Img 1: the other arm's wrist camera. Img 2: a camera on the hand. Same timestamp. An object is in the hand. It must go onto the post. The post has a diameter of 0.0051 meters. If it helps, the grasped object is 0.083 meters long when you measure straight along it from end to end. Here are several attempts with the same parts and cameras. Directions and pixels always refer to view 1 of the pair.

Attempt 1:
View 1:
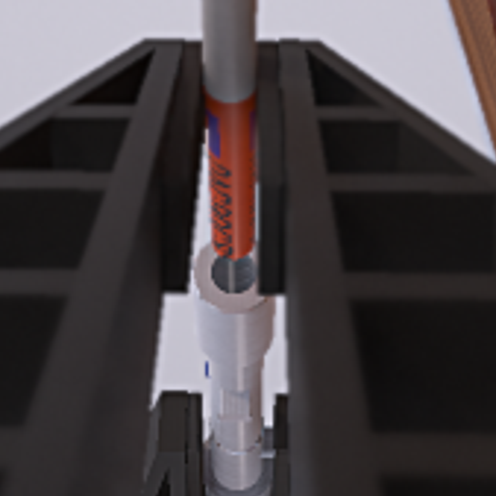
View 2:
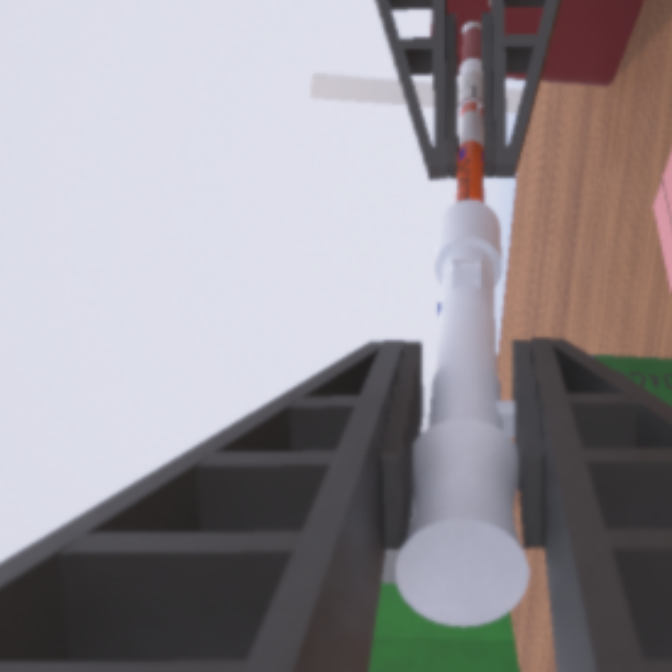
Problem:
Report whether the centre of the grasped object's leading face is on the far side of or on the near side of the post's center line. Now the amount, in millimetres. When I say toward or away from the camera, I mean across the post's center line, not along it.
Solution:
0.0 mm
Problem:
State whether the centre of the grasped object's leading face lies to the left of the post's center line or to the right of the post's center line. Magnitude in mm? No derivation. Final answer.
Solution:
0.0 mm
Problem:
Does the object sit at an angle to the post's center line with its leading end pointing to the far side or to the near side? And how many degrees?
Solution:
0 degrees
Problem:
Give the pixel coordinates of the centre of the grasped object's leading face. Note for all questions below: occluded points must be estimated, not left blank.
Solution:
(234, 271)
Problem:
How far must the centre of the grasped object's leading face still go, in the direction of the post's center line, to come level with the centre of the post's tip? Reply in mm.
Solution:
8.5 mm

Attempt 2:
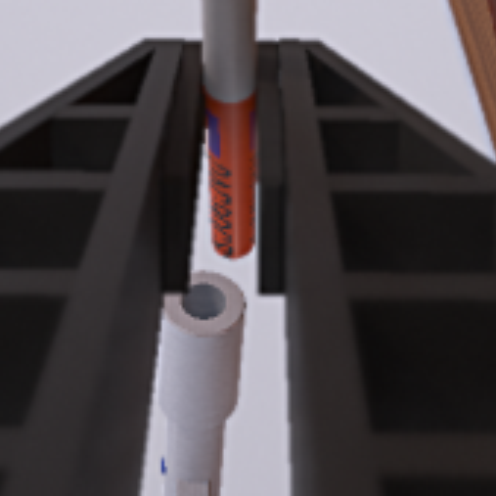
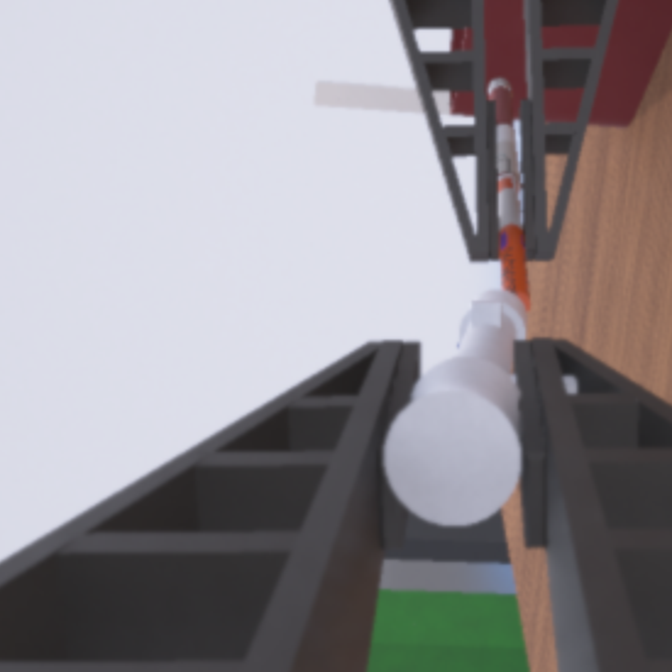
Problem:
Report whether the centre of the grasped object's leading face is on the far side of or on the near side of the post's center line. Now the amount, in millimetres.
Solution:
2.5 mm to the near side
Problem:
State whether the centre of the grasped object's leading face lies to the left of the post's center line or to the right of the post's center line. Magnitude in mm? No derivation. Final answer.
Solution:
3.8 mm left
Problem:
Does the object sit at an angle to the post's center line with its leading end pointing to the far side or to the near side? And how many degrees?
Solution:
19 degrees to the far side
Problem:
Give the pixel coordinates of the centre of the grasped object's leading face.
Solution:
(203, 301)
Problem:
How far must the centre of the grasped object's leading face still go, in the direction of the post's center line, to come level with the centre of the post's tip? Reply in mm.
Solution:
10.6 mm
